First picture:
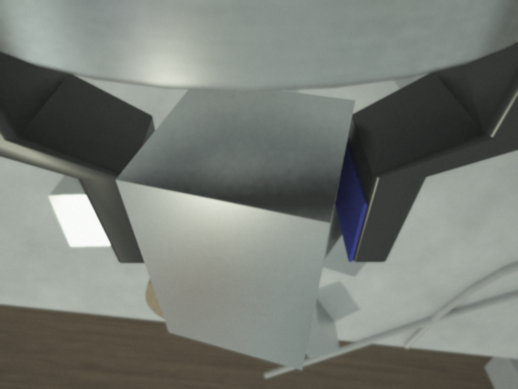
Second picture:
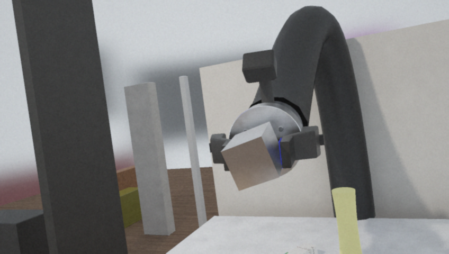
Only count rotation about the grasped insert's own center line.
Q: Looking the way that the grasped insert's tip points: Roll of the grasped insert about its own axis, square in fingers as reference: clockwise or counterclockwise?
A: clockwise
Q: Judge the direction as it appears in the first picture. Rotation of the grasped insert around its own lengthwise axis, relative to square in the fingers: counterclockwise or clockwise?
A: clockwise
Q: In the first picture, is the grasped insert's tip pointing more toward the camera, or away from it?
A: away
